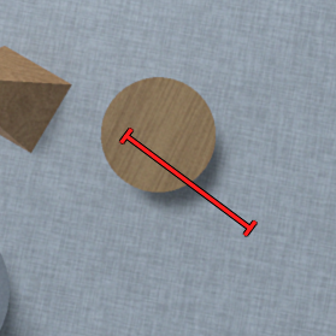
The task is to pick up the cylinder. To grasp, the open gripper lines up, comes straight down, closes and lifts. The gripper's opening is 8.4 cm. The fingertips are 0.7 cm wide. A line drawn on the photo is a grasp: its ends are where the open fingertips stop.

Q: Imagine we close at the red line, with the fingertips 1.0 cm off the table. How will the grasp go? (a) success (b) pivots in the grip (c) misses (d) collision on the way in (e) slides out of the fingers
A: d
